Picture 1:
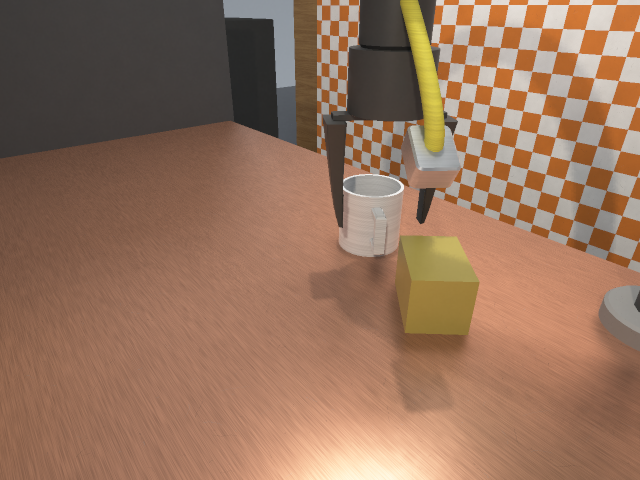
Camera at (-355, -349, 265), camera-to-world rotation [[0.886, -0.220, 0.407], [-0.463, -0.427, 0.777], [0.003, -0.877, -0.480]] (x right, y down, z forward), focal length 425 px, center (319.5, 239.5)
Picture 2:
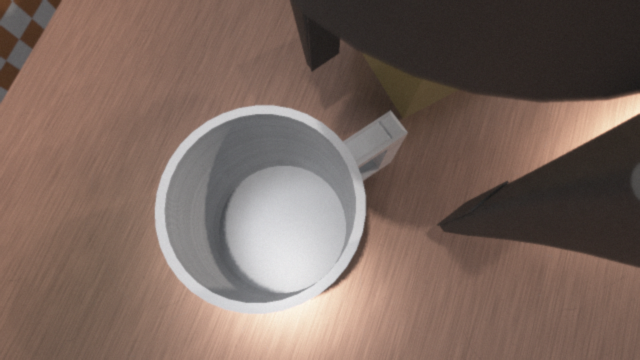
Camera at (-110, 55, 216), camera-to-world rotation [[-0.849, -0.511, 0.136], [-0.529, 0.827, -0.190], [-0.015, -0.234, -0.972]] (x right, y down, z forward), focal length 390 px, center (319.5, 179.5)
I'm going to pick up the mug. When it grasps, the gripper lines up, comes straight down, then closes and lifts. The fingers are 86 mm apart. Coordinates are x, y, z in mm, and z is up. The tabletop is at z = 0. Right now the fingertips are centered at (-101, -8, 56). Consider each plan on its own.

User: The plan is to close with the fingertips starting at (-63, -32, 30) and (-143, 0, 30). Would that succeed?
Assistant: Yes.

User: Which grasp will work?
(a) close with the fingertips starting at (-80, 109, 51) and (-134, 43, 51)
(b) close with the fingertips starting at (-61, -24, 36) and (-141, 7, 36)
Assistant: (b)

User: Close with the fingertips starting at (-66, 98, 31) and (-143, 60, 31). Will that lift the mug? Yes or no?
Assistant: No
